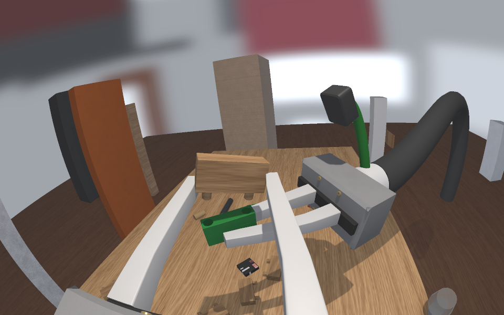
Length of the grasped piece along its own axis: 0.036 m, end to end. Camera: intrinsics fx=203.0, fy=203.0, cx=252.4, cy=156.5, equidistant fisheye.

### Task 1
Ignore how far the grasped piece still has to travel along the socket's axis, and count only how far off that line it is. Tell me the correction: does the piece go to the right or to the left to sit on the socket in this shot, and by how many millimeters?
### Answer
To the left, 4 millimeters

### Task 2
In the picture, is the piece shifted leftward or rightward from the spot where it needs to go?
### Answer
It's shifted rightward.

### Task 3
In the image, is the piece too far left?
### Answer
No

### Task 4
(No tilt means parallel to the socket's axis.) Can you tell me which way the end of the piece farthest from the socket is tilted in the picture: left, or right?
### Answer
Right

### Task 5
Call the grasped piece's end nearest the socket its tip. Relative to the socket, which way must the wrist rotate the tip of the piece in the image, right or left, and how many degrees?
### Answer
Right, 16 degrees

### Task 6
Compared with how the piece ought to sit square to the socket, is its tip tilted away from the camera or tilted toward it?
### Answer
Toward it

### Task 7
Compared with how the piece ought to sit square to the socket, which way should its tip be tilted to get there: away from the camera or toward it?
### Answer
Away from the camera

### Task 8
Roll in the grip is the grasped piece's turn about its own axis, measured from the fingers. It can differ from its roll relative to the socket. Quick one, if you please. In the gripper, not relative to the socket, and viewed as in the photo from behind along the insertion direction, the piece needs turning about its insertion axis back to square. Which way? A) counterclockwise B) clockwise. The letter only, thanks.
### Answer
B

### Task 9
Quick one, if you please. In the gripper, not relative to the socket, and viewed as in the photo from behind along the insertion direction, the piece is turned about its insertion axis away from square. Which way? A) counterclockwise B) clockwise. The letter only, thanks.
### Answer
A

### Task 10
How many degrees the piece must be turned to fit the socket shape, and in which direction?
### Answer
4° counterclockwise
